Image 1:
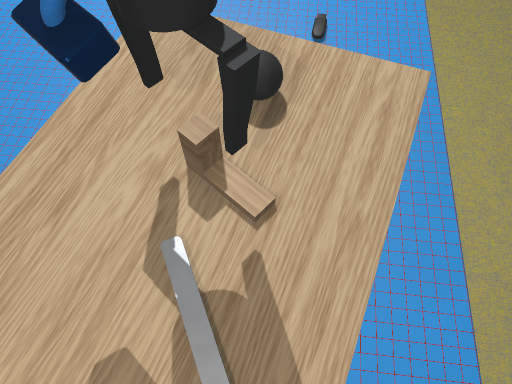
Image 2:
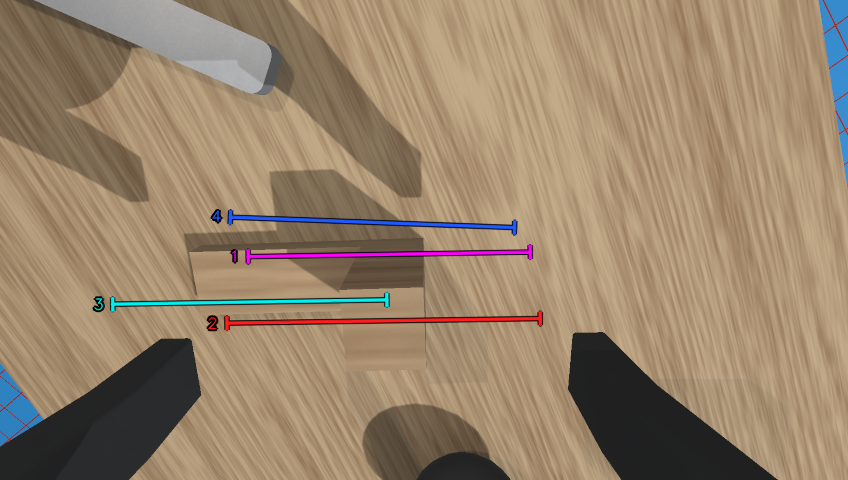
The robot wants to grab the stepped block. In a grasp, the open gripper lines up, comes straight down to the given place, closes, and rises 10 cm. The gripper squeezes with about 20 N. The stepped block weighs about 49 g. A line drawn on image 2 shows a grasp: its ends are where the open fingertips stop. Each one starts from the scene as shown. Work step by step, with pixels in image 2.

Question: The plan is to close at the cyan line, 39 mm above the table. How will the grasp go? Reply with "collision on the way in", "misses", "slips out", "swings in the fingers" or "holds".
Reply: Open fingertips: (112, 304) and (386, 299)
Way in: a finger hits the stepped block at (406, 301).
Answer: collision on the way in

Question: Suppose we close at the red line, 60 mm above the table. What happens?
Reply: Open fingertips: (226, 323) and (540, 318)
Way in: clear.
The fingers overlap it by 3 mm from their tips.
Width at the pads: 27 mm
Once gripped, the pads press on it head-on.
Weight: about 49 g
Center of mass: (351, 288), 18 mm horizontally from the middle of where it's gripped
The pads can hold that.
Answer: It's held firmly, and lifts cleanly.

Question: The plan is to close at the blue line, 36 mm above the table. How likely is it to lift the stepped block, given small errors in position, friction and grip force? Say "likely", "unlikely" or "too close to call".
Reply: Open fingertips: (230, 217) and (514, 227)
Way in: clear.
Between the pads: nothing. They close 5 mm to the side of it.
Answer: unlikely
